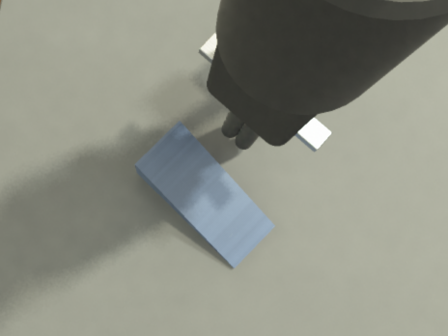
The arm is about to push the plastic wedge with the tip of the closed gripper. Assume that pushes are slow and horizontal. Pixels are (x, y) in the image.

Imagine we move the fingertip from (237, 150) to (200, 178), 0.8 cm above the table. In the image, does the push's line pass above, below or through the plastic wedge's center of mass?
Through it

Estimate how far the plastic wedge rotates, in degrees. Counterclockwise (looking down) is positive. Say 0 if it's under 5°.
0
